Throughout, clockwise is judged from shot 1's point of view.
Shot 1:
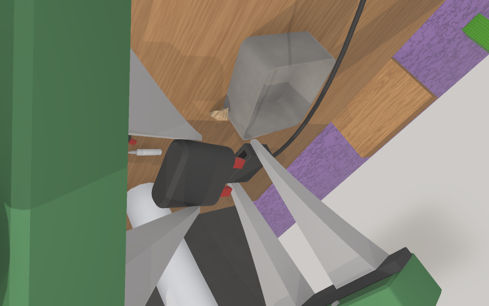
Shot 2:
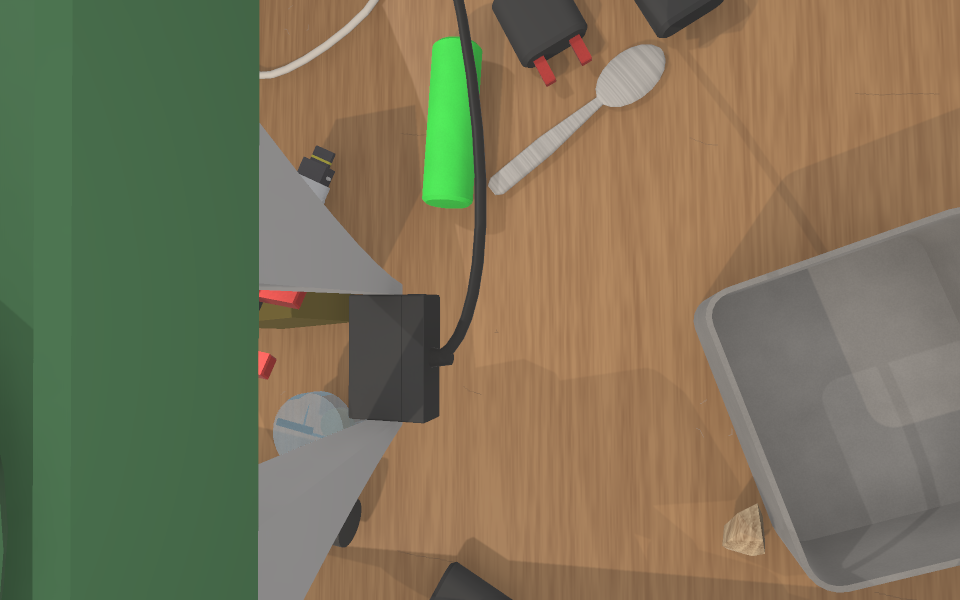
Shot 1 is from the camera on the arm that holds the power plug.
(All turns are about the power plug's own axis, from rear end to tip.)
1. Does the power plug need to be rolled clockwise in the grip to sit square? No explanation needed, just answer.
no
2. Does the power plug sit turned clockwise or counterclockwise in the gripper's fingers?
clockwise
